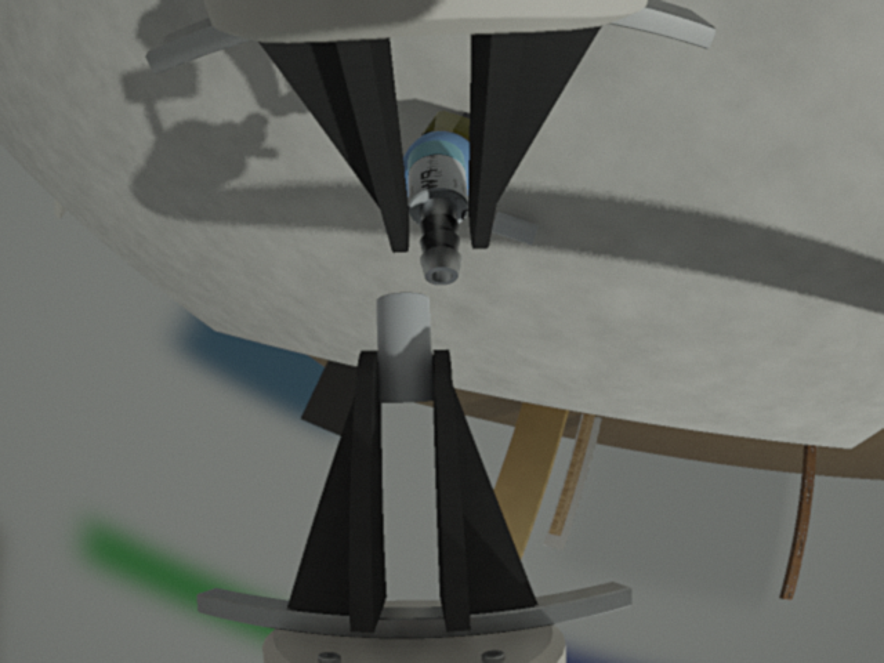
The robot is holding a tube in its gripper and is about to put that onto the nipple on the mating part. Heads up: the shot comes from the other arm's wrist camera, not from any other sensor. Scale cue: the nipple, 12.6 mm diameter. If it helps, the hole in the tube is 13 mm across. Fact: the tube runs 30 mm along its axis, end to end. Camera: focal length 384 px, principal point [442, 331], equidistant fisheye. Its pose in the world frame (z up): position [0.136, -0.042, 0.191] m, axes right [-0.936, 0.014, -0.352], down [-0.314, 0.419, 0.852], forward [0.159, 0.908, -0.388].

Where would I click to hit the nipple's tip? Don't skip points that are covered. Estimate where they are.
[441, 276]
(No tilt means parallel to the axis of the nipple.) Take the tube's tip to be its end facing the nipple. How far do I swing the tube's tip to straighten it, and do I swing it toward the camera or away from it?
15°, away from the camera
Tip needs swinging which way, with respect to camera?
Away from the camera.
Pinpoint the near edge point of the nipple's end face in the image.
[442, 267]
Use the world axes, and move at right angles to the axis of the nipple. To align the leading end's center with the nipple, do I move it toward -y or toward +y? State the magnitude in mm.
-y, 4.4 mm
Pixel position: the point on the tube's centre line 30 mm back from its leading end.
[407, 401]
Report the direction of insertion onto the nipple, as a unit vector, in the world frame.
[0.39, 0.00, -0.92]
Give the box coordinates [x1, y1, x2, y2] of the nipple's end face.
[424, 267, 458, 285]
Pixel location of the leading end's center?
[402, 299]
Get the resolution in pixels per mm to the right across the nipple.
3.5
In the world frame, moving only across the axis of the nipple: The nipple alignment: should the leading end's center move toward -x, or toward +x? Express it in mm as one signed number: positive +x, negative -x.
-10.8
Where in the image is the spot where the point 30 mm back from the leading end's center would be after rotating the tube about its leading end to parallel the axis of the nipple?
[402, 398]
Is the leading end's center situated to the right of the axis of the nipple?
no
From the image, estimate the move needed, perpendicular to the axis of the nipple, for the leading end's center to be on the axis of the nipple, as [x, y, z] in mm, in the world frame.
[-10.8, -4.4, -4.5]
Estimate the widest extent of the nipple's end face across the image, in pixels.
34 px
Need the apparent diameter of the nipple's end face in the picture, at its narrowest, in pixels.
18 px
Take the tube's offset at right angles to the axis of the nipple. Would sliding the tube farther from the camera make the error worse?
Yes
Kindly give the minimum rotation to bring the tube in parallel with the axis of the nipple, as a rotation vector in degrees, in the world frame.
[14, 1, 6]
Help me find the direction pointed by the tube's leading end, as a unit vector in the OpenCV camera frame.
[-0.06, -0.99, 0.16]
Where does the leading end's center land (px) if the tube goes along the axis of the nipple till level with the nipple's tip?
[402, 286]
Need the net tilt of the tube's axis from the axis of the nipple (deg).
16°
